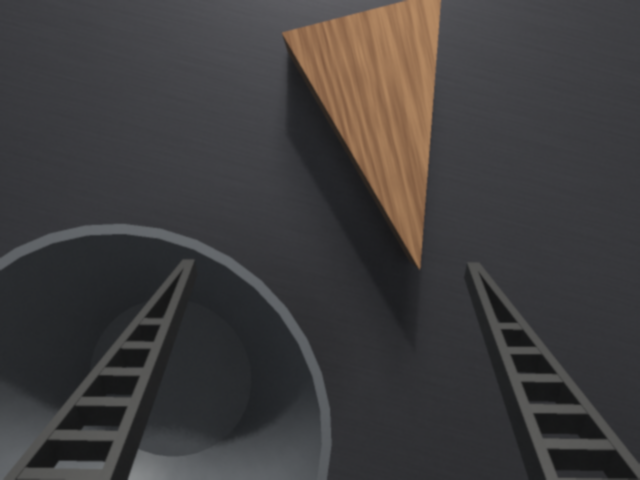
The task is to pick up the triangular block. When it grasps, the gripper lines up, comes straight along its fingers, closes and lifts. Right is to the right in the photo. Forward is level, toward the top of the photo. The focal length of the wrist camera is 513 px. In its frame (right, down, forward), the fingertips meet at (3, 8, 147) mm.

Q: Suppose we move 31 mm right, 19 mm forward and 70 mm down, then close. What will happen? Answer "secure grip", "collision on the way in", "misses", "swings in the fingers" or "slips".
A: secure grip

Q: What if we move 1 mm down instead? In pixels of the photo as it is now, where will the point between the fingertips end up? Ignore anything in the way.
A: (330, 268)

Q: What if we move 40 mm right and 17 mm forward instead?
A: (473, 210)

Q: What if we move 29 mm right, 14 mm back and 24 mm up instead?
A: (452, 340)
